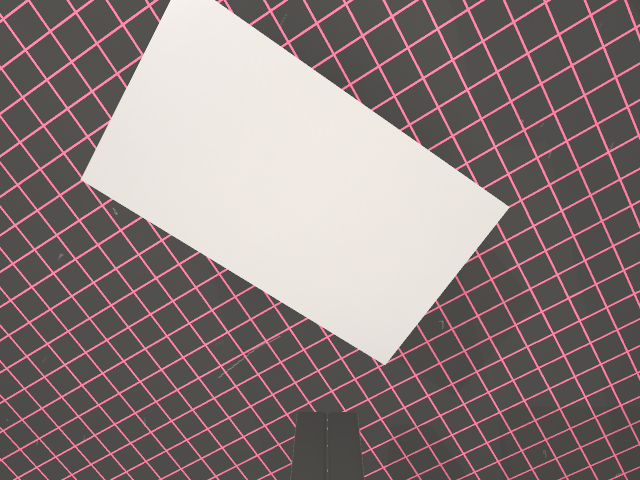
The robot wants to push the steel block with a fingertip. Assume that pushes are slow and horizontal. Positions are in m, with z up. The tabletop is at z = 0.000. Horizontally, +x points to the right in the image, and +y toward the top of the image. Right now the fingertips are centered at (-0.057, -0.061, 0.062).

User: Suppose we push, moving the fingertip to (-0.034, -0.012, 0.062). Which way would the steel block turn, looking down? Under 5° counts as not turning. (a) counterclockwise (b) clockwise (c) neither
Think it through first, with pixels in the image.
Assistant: The push goes from (327, 446) to (413, 293).
In the image, it goes mostly up.
The center of mass is at (303, 179). Projected to the push's height, it's at (296, 190).
The push's line passes right of the center of mass.
Pushing up, right of the center of mass, turns it counterclockwise.
Answer: a

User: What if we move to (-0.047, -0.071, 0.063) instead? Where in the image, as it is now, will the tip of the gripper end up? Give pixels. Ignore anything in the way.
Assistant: (362, 474)

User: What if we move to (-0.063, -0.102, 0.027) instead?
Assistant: (312, 467)
